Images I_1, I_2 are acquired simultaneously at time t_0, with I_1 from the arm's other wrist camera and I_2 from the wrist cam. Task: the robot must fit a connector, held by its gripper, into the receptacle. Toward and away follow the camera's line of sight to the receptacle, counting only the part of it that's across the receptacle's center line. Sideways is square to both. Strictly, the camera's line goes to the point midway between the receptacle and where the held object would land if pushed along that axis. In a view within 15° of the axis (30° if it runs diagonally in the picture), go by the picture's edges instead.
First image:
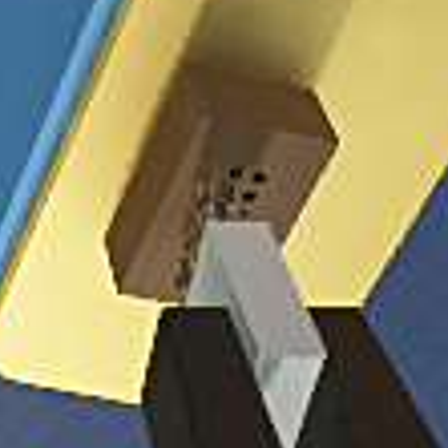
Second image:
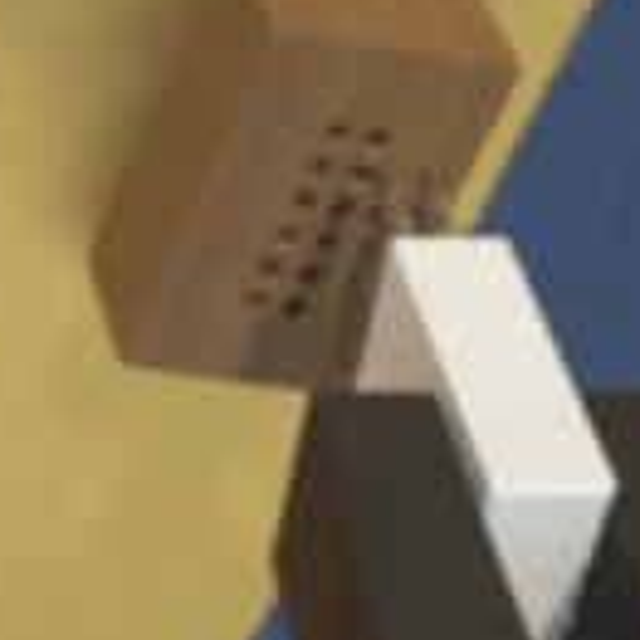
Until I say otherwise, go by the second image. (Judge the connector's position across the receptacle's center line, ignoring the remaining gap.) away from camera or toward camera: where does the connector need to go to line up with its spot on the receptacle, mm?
toward camera, 2.0 mm
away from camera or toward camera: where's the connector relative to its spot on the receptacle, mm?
away from camera, 2.0 mm
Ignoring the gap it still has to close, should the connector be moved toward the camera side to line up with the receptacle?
Yes
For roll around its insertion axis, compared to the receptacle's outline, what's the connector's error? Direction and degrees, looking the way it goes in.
Counterclockwise 12°
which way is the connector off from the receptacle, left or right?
right
